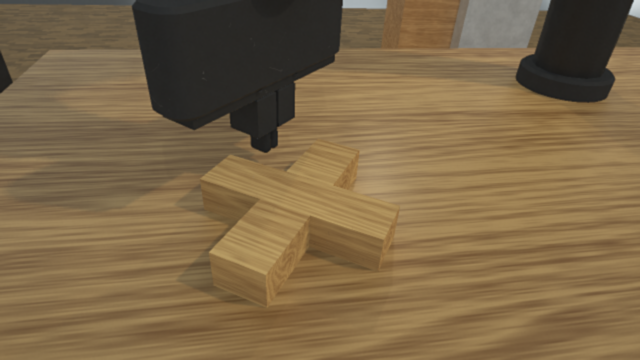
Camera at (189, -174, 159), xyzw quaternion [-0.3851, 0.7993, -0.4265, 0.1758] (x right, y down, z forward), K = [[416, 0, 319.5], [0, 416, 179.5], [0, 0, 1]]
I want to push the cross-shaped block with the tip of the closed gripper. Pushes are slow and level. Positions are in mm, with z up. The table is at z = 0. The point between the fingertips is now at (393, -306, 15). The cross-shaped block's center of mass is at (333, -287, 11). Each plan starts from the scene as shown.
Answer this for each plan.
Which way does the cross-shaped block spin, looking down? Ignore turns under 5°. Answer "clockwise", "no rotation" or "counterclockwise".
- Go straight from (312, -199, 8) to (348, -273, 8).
clockwise
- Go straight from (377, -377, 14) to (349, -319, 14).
no rotation
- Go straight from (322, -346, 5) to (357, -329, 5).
counterclockwise
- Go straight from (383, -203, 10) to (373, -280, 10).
clockwise
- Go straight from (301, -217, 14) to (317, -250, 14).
no rotation
